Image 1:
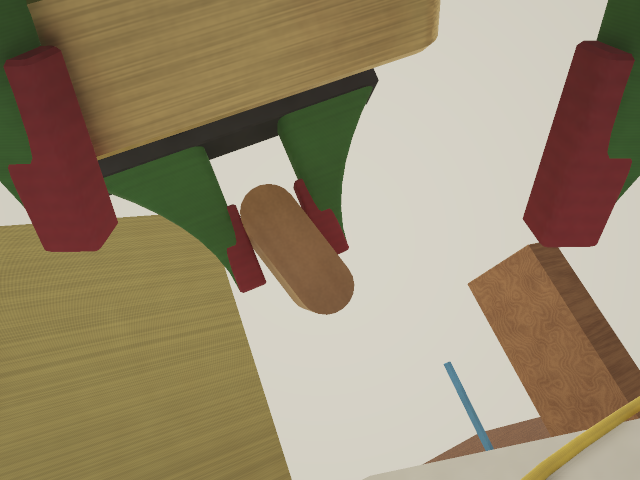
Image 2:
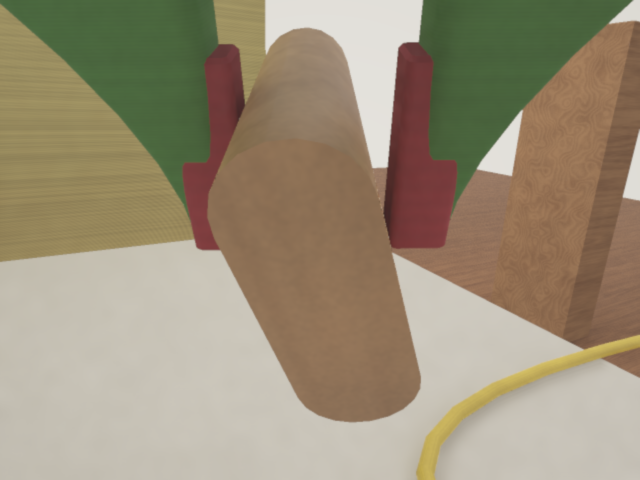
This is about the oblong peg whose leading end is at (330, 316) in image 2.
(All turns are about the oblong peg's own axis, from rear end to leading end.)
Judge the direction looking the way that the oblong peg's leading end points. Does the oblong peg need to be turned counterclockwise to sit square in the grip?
yes
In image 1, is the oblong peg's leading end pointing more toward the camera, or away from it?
toward
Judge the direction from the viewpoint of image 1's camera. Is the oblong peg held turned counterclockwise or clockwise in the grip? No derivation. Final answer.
counterclockwise
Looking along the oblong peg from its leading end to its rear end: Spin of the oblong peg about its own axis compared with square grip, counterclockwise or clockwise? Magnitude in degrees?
counterclockwise, 15°
